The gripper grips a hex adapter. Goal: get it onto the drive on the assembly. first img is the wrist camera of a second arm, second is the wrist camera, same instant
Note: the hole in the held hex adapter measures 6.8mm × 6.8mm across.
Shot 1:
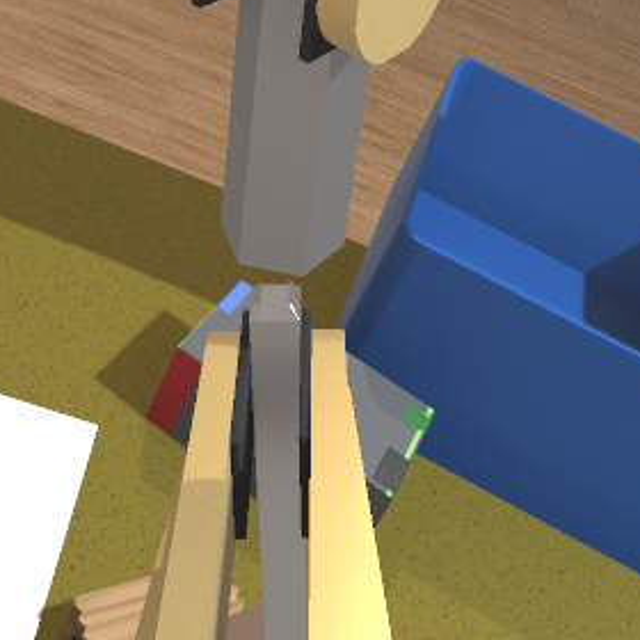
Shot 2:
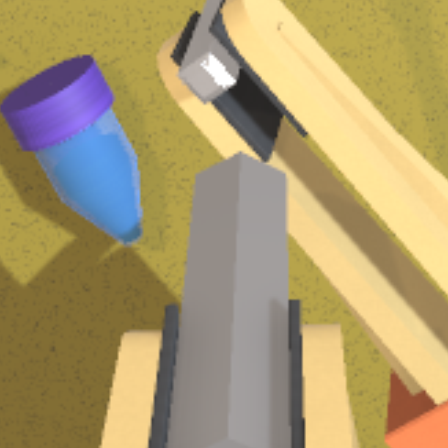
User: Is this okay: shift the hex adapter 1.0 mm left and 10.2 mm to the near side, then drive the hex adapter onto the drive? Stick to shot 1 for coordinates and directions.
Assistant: No. That move goes the wrong way. Tilt the hex adapter's tail end 7 degrees left and 4 degrees to the far side, pivoting on its leading end. Twist it 10 degrees counterclockwise, as seen from its tail end. Move the hex adapter 1.0 mm left and 10.2 mm to the far side. Then slide it straight on.
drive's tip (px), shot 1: [274, 294]
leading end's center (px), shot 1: [281, 235]
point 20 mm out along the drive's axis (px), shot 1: [269, 157]
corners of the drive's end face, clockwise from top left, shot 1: [255, 280], [295, 279], [295, 308], [252, 308]
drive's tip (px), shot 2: [204, 83]
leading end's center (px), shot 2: [241, 195]
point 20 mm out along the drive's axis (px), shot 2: [176, 163]
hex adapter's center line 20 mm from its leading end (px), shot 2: [237, 292]
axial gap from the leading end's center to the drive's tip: 16.6 mm
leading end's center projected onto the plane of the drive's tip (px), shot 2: [258, 126]
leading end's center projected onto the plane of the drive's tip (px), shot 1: [285, 353]

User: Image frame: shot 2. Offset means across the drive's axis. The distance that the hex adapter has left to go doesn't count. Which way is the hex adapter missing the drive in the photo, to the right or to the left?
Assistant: It's missing it to the right.

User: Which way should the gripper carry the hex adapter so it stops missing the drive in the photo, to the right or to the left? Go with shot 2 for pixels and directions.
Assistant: It should carry it to the left.
